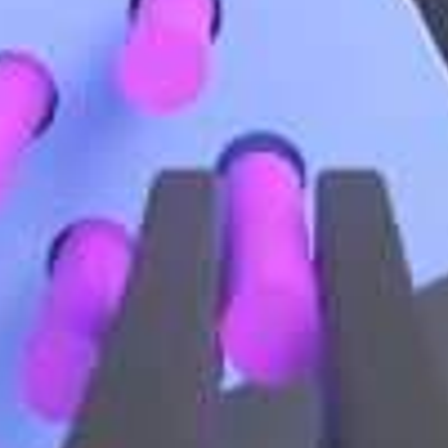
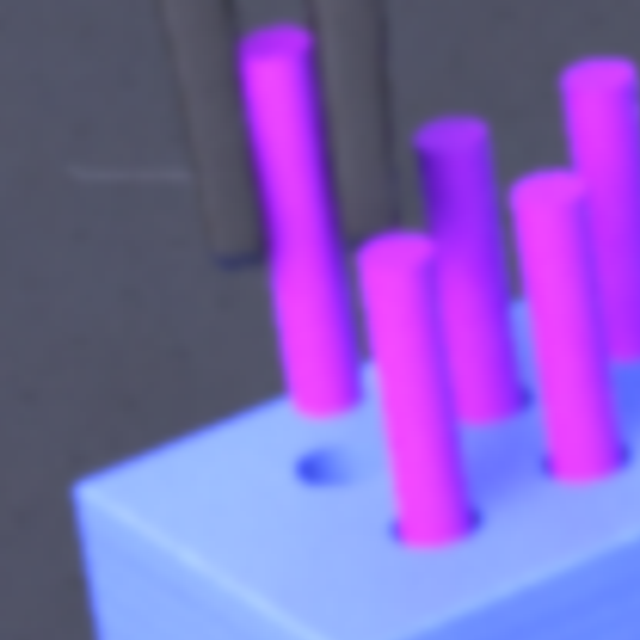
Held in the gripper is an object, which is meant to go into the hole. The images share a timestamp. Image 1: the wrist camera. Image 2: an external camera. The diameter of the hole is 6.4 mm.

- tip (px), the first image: [261, 191]
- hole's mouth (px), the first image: [260, 179]
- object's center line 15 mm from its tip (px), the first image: [267, 259]
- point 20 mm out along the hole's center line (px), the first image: [265, 267]
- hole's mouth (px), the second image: [339, 464]
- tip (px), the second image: [329, 400]
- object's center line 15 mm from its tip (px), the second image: [299, 205]
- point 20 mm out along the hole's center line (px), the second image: [300, 207]
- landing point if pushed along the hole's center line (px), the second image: [340, 468]
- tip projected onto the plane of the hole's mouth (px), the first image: [260, 170]
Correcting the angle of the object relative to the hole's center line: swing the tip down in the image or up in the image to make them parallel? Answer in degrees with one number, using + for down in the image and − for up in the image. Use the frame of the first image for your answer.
0
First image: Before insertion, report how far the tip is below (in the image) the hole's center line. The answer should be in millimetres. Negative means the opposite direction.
-0.5
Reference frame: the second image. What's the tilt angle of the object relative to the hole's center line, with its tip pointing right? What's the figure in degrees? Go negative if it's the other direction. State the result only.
0
